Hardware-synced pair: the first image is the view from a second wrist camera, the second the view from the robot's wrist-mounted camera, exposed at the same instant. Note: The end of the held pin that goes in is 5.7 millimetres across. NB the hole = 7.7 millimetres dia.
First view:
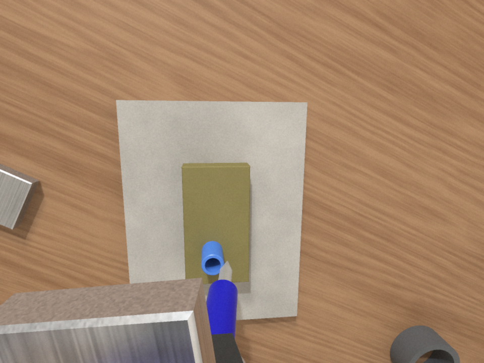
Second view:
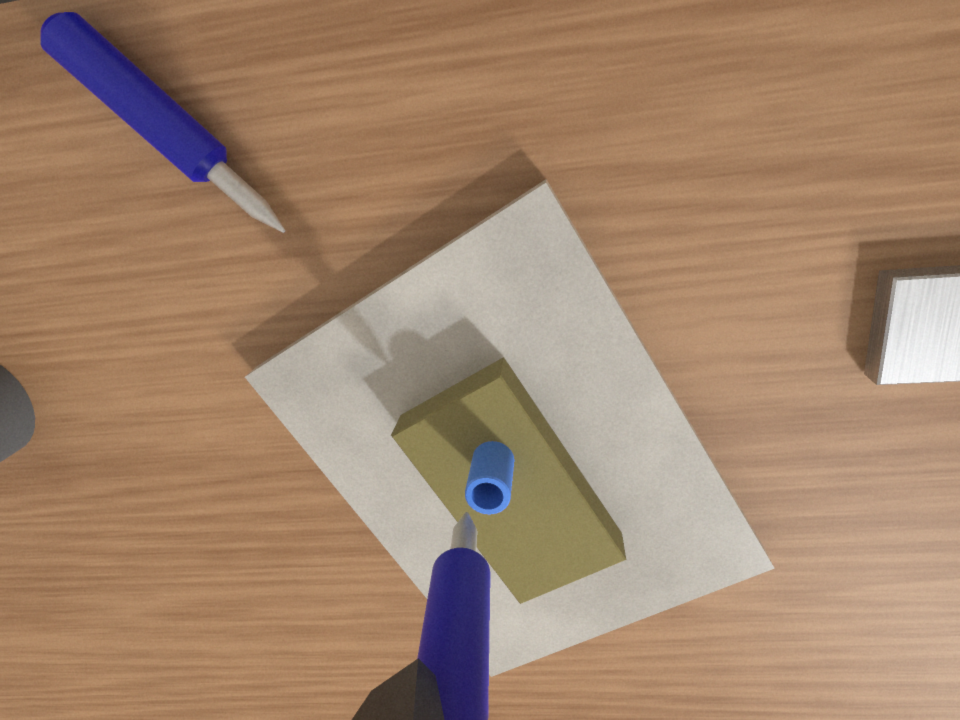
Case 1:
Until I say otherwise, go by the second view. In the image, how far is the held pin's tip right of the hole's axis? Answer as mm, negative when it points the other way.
-4.1
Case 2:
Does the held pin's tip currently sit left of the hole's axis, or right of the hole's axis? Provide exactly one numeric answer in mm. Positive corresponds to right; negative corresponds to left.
-4.1
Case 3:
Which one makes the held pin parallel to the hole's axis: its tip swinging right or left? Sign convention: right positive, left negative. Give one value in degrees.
3
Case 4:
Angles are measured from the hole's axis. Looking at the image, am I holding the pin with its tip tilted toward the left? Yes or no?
Yes
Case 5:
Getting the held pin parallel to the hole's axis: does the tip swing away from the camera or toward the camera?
toward
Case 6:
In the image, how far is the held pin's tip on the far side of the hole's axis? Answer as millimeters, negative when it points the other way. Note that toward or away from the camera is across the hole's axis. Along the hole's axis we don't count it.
5.9
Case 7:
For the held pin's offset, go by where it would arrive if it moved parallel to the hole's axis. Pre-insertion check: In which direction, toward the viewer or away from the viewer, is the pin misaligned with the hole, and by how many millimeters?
Away from the viewer, 5.9 mm
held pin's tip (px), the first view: [227, 261]
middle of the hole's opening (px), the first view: [212, 265]
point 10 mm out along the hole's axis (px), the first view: [213, 275]
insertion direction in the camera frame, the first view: [-0.11, -0.21, 0.97]
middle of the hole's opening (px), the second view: [487, 496]
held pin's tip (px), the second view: [466, 513]
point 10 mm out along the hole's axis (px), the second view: [483, 522]
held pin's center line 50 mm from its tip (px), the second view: [452, 667]
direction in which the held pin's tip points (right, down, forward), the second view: [0.03, -0.27, 0.96]
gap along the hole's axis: 0.2 mm
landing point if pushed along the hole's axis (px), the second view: [466, 512]
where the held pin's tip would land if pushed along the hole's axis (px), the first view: [227, 261]
